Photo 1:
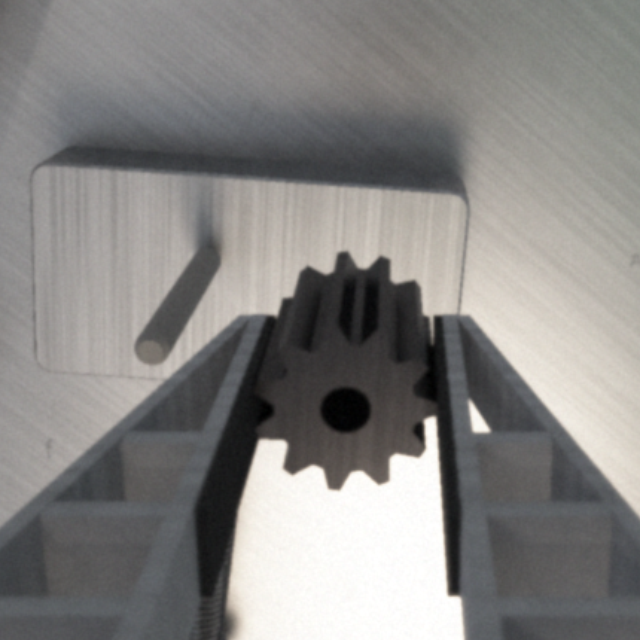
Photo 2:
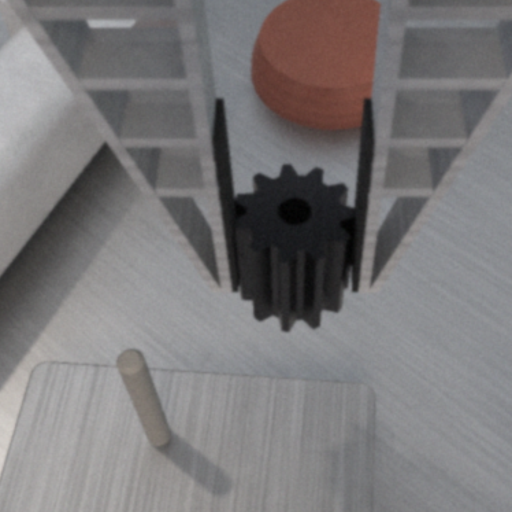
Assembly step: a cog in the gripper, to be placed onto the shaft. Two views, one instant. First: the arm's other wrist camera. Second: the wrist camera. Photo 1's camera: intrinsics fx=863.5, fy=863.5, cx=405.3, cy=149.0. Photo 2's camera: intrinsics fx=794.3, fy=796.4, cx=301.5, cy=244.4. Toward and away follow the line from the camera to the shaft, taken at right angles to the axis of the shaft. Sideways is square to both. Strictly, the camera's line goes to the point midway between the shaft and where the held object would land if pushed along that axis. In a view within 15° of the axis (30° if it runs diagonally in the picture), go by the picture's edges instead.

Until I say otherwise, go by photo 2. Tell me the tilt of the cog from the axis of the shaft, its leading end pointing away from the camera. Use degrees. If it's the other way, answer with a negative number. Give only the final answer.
0
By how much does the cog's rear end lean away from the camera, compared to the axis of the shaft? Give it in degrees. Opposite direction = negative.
0
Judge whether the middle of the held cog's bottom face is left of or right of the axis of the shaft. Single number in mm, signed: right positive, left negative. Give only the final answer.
33.1
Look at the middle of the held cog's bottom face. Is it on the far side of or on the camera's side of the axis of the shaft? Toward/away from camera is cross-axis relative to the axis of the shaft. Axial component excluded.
far side
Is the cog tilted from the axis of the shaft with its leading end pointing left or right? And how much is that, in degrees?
1 degree left
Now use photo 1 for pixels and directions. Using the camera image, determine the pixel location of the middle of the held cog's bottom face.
(354, 322)
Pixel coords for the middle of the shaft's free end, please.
(150, 351)
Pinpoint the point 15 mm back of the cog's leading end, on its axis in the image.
(349, 376)
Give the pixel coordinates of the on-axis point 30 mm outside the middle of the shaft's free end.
(76, 468)
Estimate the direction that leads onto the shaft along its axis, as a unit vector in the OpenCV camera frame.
[0.00, -0.23, 0.97]
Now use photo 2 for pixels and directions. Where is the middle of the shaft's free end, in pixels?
(129, 359)
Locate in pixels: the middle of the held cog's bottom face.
(293, 284)
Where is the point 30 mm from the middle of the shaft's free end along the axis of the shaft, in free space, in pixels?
(96, 274)
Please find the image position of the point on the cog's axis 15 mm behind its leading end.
(294, 238)
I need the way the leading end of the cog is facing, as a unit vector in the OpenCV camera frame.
[-0.01, 0.57, 0.82]
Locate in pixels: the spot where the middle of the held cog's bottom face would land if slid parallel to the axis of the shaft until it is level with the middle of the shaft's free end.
(294, 314)
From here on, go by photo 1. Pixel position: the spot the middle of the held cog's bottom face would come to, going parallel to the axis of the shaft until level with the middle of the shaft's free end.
(358, 289)
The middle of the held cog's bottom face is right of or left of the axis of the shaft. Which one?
right
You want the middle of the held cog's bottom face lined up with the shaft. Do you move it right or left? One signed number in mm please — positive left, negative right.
25.4
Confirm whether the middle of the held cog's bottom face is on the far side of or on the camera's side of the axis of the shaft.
camera's side
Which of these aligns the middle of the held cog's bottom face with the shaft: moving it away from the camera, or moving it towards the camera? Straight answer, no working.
away
